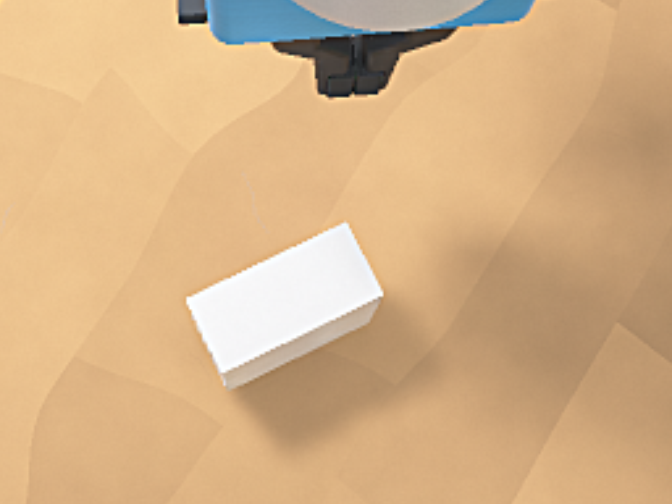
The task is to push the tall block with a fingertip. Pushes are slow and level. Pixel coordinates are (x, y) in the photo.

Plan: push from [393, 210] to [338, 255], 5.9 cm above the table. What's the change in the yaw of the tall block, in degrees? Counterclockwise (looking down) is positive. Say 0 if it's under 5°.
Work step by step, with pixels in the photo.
In the photo, it goes mostly left.
The center of mass is at [283, 311]. Projected to the push's height, it's at [284, 299].
The push's line passes through the center of mass.
Pushing left, through the center of mass, slides it with almost no turn.
Answer: 0
